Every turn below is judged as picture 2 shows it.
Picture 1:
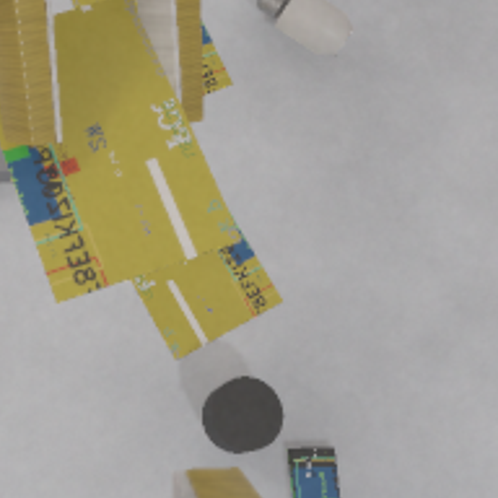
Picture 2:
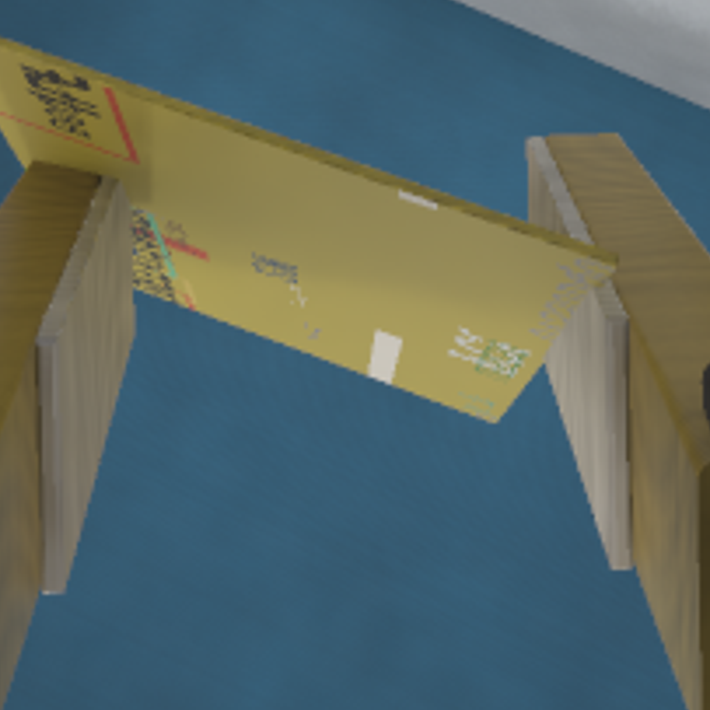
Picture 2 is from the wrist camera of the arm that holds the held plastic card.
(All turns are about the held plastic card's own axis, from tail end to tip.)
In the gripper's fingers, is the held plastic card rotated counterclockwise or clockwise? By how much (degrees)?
21 degrees clockwise
